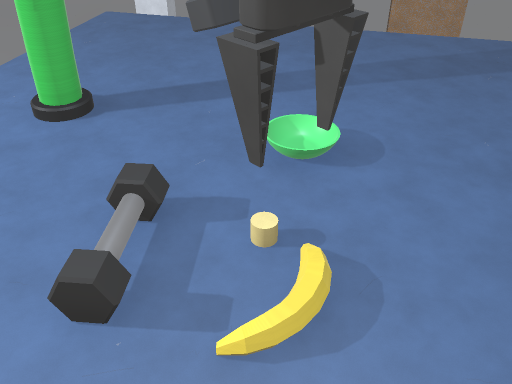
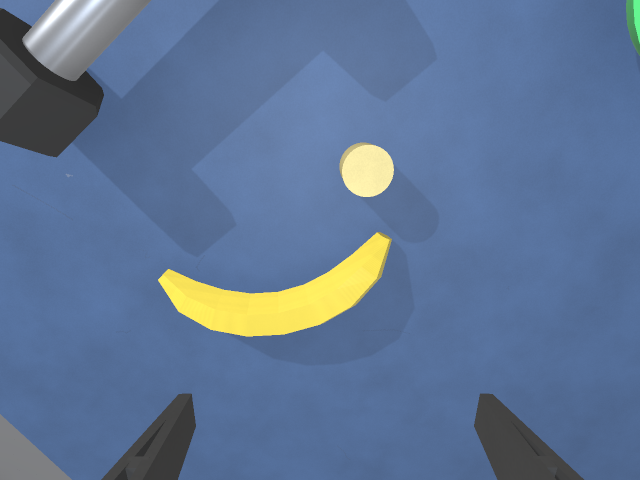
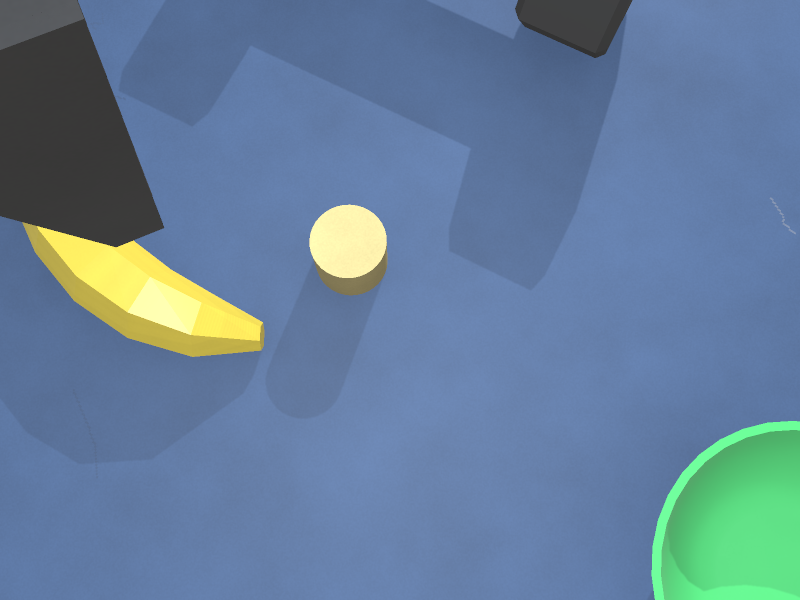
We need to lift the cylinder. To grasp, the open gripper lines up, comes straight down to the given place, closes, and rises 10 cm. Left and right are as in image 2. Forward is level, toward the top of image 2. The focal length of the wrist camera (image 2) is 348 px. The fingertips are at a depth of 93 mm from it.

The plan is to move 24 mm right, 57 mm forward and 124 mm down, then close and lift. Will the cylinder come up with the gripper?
Yes

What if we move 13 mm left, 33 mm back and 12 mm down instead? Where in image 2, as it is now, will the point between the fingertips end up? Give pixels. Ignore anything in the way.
(293, 463)
